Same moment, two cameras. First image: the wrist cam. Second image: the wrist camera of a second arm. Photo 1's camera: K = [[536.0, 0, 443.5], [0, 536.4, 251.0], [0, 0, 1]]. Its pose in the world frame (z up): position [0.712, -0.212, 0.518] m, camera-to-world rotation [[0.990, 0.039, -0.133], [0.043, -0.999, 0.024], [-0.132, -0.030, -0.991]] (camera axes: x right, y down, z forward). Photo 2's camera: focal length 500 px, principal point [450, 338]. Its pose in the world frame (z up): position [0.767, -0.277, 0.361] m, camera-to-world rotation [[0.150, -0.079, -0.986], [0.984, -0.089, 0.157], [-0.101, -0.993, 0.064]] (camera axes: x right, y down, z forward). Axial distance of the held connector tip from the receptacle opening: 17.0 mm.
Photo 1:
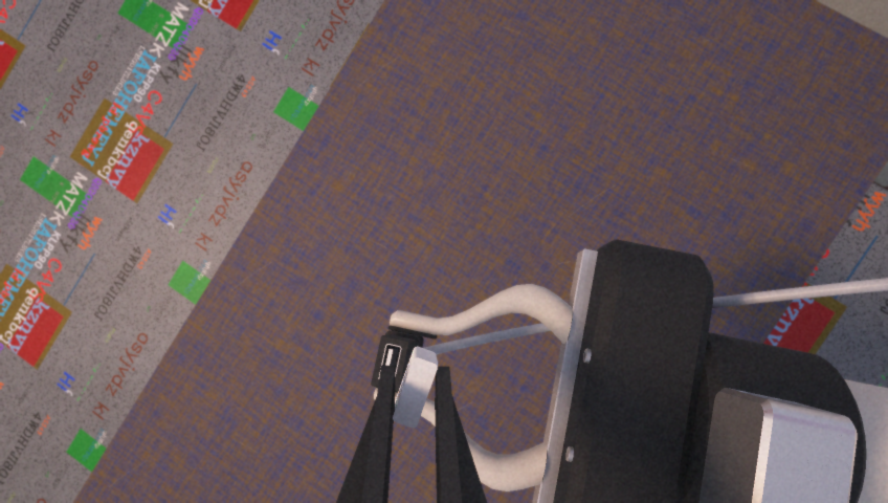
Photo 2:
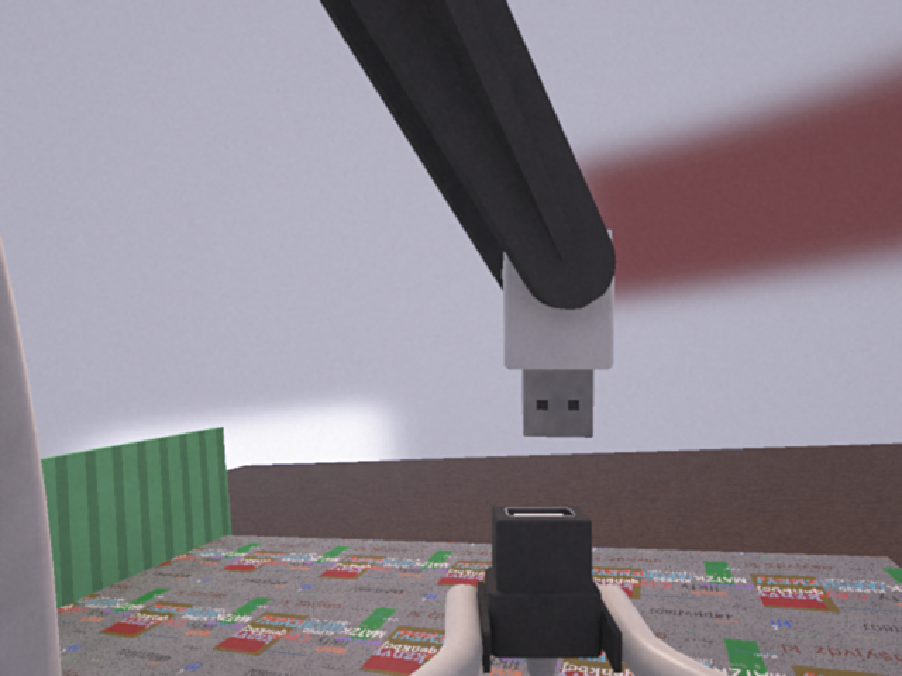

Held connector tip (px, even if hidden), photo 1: [415, 372]
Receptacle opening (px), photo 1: [390, 363]
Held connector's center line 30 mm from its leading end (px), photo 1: [415, 389]
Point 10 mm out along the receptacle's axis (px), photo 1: [383, 365]
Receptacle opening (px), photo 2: [539, 512]
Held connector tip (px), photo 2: [556, 433]
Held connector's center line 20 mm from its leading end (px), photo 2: [556, 320]
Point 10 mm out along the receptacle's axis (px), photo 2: [538, 461]
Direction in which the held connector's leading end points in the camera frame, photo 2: [0.02, 0.99, 0.10]
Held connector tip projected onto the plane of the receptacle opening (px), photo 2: [558, 531]
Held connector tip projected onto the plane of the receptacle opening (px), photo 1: [423, 367]

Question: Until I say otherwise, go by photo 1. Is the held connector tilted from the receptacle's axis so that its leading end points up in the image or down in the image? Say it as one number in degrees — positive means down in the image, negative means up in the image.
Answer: -3

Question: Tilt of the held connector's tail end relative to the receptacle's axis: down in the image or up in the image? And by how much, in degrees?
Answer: Down, 3 degrees

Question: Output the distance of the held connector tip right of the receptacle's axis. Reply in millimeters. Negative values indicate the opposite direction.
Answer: 12

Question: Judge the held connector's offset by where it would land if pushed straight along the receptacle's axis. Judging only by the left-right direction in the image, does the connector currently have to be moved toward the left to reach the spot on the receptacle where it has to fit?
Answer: Yes

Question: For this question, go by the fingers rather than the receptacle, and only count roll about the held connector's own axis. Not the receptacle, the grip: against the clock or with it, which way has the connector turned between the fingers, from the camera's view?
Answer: with

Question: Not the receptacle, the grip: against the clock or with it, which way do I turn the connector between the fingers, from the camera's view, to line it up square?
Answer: against

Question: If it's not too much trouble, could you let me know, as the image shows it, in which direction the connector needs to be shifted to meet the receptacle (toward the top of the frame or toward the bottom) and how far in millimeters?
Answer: Toward the top of the frame, 1 mm

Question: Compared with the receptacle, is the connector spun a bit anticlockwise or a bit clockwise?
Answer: clockwise

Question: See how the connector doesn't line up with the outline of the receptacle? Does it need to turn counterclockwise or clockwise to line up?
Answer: counterclockwise

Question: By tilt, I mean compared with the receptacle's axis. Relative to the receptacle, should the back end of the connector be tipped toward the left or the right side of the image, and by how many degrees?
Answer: Toward the left side, 9 degrees

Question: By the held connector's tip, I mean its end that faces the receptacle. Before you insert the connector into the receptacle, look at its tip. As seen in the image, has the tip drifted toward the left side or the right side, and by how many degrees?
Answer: The left side, 9 degrees
